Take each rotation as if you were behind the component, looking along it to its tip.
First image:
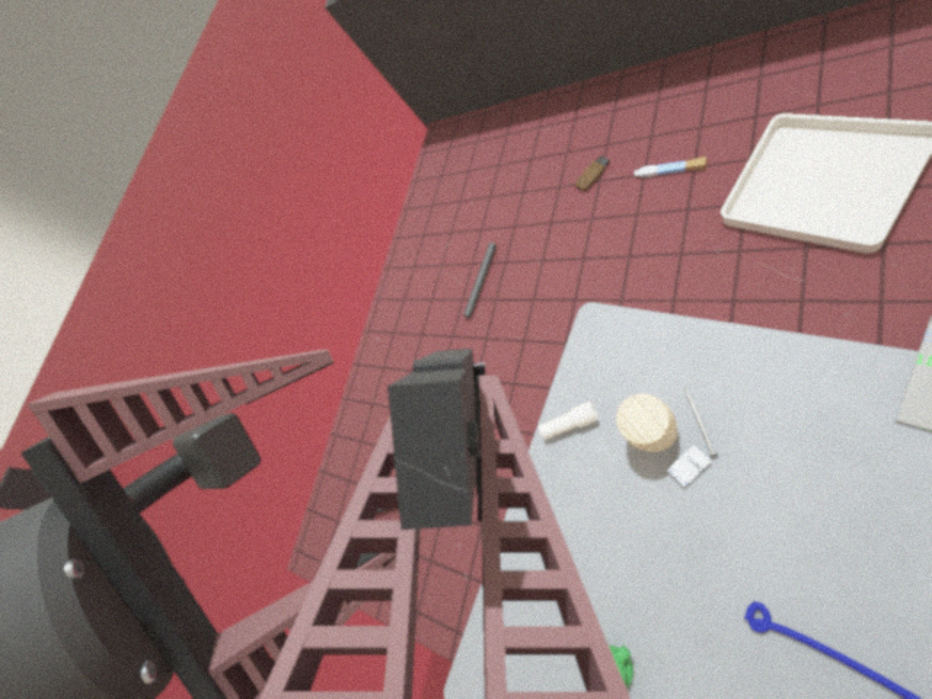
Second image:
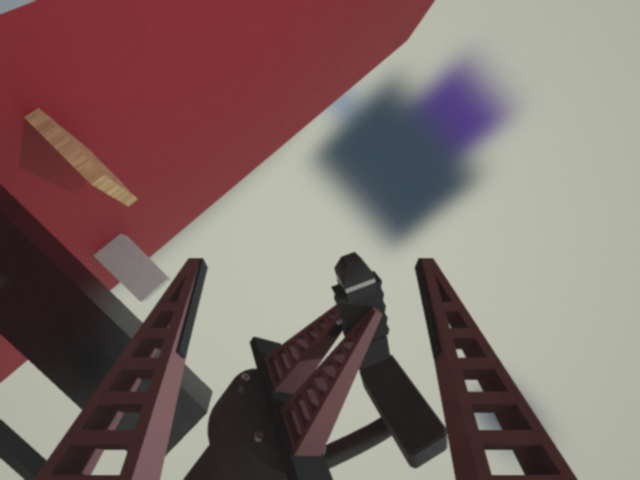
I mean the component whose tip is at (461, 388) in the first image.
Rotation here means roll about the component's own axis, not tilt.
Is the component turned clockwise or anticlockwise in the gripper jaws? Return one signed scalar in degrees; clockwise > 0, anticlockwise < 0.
-5.0

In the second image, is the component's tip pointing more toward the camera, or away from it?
toward
